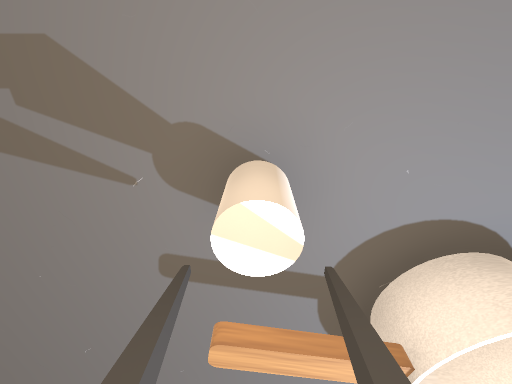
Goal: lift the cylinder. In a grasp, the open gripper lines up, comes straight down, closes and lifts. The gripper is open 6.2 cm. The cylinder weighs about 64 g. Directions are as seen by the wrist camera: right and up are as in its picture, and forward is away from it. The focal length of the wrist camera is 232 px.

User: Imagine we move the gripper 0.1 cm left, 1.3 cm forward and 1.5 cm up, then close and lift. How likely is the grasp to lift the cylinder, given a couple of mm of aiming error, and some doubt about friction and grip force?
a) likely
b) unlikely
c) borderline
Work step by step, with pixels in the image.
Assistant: Open fingertips: (196, 230) and (316, 231)
Their height above the table: 3.6 cm
Way in: clear.
The fingers overlap it by 1.7 cm from their tips.
Width at the pads: 4.0 cm
Once gripped, the pads press on it about 5° from head-on.
Weight: about 64 g
Center of mass: (257, 211), 0.6 cm horizontally from the middle of where it's gripped
The pads can hold that.
Answer: a
